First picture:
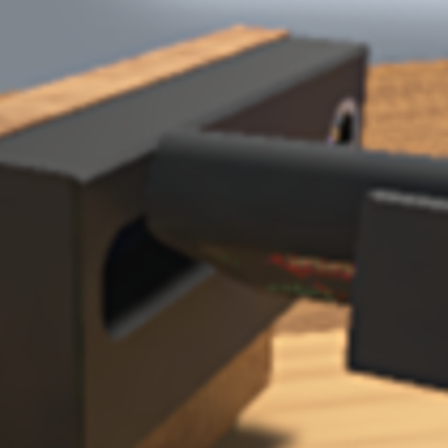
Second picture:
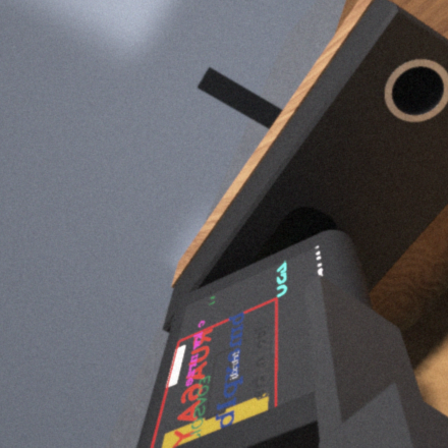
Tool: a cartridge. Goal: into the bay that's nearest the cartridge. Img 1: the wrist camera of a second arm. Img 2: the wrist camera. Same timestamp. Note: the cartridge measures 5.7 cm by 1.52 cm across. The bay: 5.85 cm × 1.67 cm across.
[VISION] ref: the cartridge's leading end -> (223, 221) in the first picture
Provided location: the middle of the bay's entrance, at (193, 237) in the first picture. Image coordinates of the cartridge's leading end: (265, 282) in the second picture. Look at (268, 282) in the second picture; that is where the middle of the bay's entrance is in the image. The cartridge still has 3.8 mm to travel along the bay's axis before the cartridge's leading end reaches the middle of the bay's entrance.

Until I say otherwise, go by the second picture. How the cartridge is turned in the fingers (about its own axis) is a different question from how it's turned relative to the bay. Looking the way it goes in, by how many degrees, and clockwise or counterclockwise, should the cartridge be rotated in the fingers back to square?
It should be rotated 21° counterclockwise back to square.
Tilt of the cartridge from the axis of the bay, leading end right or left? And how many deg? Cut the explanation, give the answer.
Right, 1°
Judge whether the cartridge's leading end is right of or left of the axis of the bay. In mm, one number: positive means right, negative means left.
-0.9
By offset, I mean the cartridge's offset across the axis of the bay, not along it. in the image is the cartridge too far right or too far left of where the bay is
too far left
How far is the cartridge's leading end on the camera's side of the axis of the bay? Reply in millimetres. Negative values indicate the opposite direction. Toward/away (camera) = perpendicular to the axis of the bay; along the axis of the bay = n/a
3.5
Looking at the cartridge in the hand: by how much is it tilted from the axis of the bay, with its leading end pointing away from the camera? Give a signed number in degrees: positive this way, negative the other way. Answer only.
1
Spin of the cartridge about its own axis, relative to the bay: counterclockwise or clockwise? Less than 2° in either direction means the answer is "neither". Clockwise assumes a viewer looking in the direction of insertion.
Clockwise
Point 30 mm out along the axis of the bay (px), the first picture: (379, 269)
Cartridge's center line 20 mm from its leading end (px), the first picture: (346, 237)
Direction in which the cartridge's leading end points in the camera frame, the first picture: [-0.91, -0.16, 0.39]
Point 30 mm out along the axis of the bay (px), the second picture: (267, 380)
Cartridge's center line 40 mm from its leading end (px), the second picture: (259, 433)
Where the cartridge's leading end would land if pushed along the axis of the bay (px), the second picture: (265, 272)
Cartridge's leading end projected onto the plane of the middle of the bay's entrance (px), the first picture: (200, 217)
